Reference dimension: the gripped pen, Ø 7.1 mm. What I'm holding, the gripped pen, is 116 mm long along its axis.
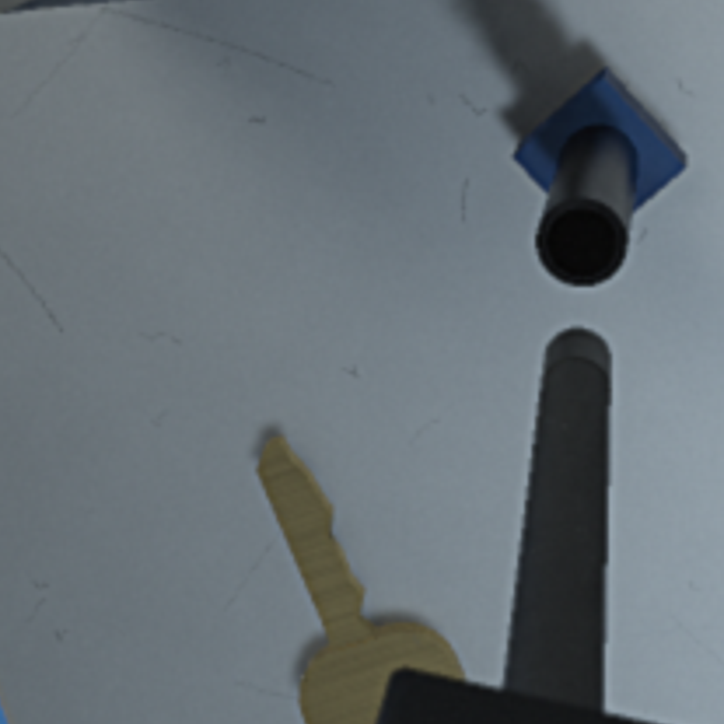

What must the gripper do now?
Move the gripped pen 2.0 mm left and 4.7 mm to the near side. Then push it straight in.
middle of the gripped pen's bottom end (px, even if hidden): (578, 357)
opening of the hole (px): (581, 242)
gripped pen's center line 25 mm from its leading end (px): (571, 444)
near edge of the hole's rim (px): (588, 208)
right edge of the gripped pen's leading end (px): (602, 361)
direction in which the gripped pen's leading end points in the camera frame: [0.03, -0.21, 0.98]
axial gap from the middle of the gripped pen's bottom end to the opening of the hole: 25.7 mm
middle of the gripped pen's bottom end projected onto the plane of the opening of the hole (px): (591, 284)
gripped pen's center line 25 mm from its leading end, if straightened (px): (561, 447)
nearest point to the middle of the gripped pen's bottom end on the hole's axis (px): (567, 311)
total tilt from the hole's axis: 2°
